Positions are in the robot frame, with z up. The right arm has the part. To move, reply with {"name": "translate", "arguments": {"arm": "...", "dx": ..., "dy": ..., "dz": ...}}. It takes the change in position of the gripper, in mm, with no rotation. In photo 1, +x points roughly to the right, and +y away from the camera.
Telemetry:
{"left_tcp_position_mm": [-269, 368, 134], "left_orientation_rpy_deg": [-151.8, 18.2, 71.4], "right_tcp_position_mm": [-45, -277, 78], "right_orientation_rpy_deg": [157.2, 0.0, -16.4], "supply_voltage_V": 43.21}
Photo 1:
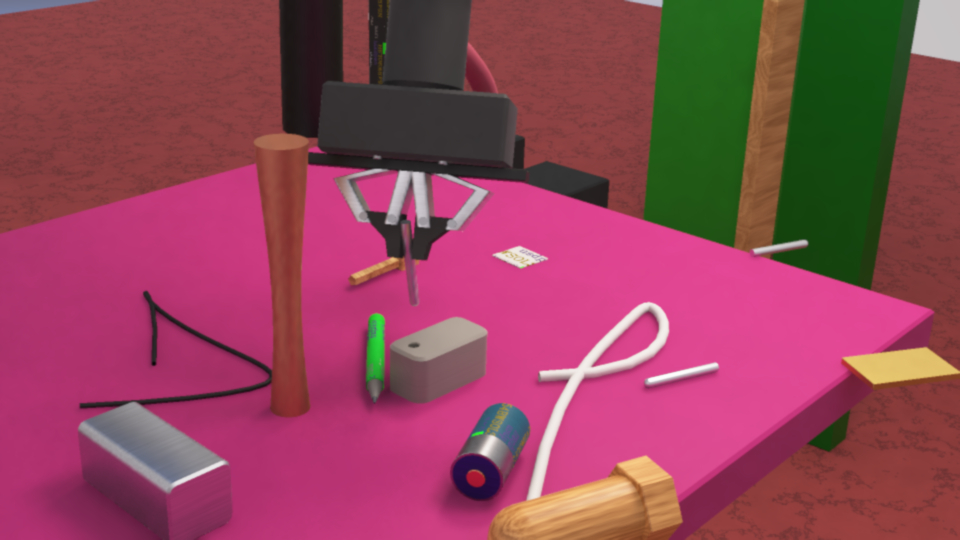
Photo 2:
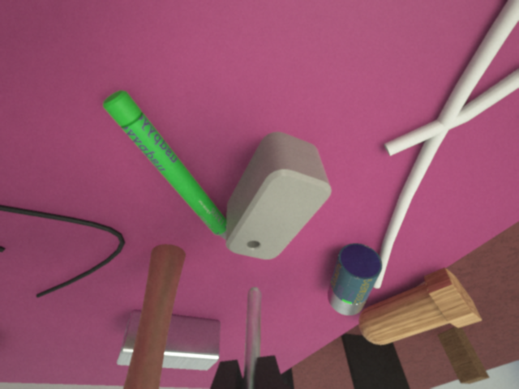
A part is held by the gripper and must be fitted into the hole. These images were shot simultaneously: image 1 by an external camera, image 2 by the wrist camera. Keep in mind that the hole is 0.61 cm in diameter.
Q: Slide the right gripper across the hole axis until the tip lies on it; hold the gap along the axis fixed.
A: {"name": "translate", "arguments": {"arm": "right", "dx": -1, "dy": -2, "dz": 0}}
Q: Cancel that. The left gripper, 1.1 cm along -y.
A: {"name": "translate", "arguments": {"arm": "left", "dx": 0, "dy": -11, "dz": 0}}
